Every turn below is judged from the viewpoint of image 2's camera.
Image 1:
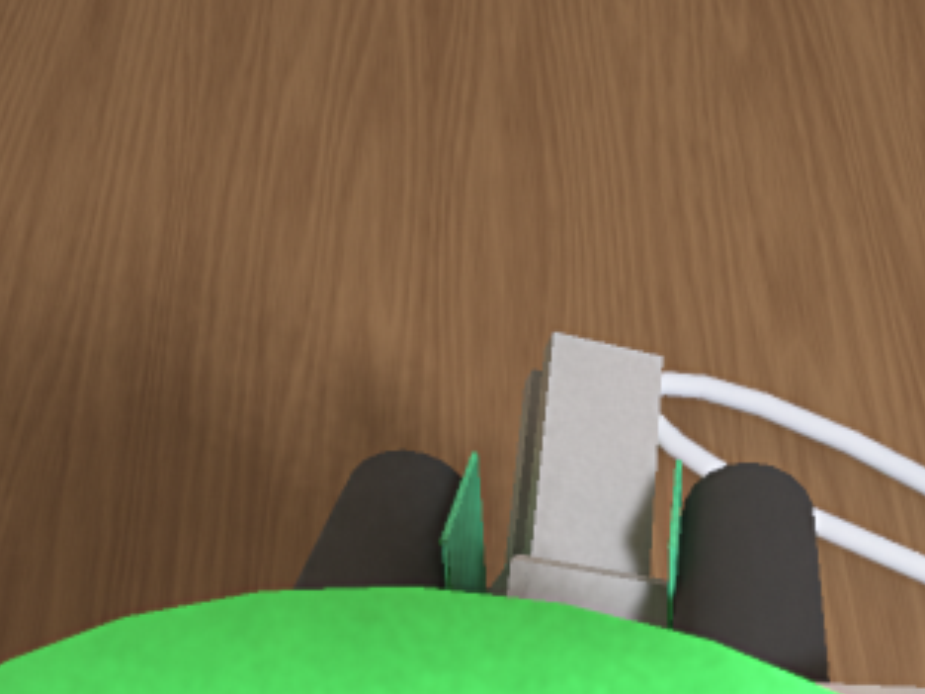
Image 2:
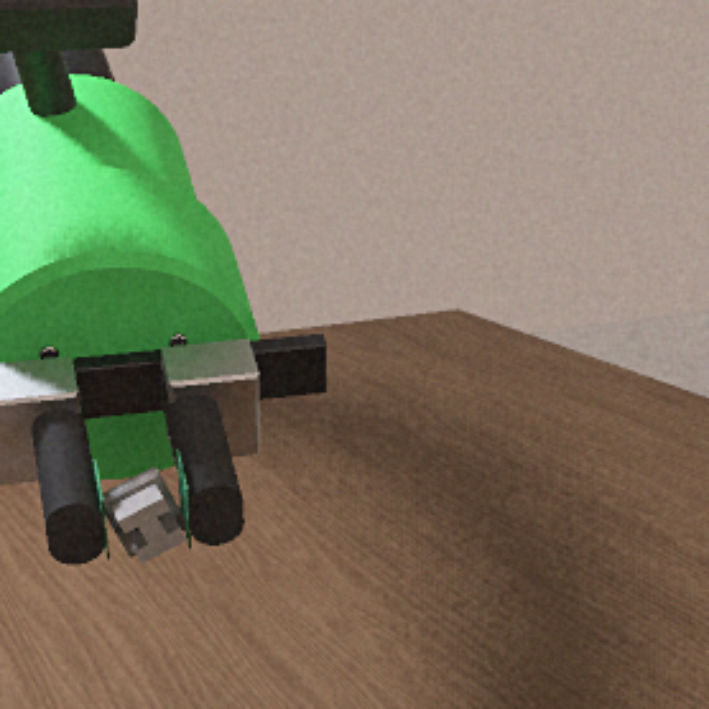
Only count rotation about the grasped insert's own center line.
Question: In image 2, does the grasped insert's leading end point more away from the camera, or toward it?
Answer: Toward

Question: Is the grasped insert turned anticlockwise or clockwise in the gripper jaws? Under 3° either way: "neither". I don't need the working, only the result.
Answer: Anticlockwise
